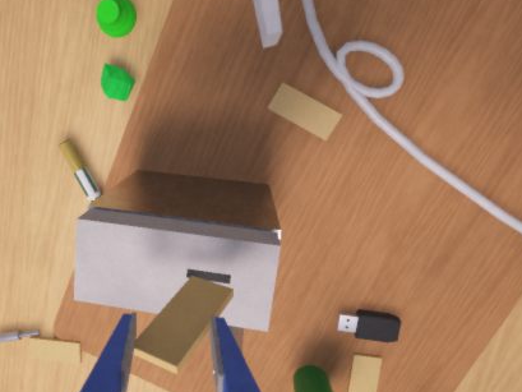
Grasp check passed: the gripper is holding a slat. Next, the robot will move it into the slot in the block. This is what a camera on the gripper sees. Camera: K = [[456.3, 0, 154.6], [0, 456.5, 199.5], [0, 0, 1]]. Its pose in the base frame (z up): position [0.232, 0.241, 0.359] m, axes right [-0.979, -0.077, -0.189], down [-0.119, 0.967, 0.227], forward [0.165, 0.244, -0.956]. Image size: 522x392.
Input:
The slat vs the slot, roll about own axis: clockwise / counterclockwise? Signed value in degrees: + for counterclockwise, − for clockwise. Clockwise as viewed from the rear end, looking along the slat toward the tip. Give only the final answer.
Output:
4
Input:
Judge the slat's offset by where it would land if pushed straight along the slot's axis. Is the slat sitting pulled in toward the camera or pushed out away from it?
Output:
Pulled in toward the camera, 4 mm.
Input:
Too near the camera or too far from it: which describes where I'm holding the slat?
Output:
Too near the camera.
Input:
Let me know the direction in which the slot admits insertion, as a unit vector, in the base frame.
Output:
[0.00, 0.00, -1.00]
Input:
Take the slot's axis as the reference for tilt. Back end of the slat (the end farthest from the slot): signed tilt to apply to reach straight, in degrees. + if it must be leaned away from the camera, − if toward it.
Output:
-20°
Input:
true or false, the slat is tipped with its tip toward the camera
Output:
true
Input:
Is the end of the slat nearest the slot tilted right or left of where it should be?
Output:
right
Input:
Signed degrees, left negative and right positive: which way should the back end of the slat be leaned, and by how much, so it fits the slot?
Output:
+20°
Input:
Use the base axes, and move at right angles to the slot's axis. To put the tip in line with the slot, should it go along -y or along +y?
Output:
+y
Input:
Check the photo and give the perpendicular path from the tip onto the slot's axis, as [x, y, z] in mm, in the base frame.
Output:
[2.5, 3.6, 0.0]
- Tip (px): [212, 285]
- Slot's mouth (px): [208, 276]
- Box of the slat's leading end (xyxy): [192, 275, 234, 295]
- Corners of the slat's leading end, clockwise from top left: [192, 275], [233, 288], [234, 295], [192, 282]
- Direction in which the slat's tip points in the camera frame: [0.55, -0.44, 0.71]
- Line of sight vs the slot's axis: 23°
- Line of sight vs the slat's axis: 47°
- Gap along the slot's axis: 17 mm
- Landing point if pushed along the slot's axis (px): [215, 269]
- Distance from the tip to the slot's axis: 4 mm
